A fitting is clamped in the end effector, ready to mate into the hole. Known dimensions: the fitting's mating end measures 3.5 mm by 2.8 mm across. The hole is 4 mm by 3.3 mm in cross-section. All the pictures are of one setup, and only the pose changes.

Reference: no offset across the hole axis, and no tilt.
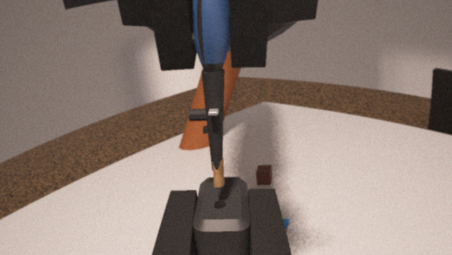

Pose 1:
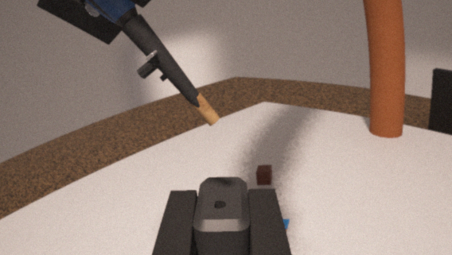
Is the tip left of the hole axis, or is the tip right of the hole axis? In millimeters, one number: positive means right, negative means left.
-0.3
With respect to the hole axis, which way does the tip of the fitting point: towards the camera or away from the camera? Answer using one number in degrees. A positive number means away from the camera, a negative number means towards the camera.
1
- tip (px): (213, 121)
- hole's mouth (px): (219, 204)
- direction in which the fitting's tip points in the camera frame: [0.57, 0.67, 0.47]

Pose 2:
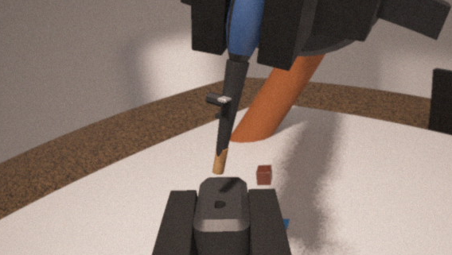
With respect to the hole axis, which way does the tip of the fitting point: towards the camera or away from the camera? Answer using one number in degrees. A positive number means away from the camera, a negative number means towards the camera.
1
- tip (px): (217, 171)
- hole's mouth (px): (219, 204)
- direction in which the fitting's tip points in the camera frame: [-0.19, 0.84, 0.51]

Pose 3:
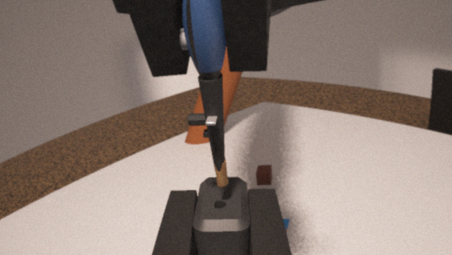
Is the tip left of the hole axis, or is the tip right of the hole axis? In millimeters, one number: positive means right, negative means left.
1.0
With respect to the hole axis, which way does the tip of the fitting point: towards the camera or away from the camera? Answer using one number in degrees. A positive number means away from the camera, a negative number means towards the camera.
10
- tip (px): (221, 183)
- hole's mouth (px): (219, 204)
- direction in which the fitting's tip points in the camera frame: [0.05, 0.75, 0.66]

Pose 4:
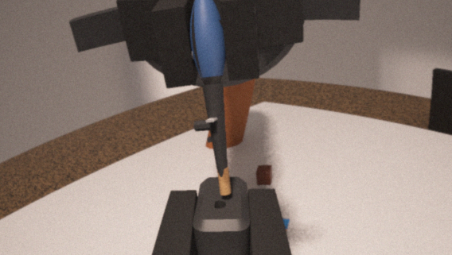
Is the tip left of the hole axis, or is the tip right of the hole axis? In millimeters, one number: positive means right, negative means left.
1.9
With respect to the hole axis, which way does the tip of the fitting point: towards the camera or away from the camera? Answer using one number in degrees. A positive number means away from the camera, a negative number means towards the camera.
-11
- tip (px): (225, 193)
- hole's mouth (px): (219, 204)
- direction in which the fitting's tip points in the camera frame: [0.10, 0.94, 0.34]
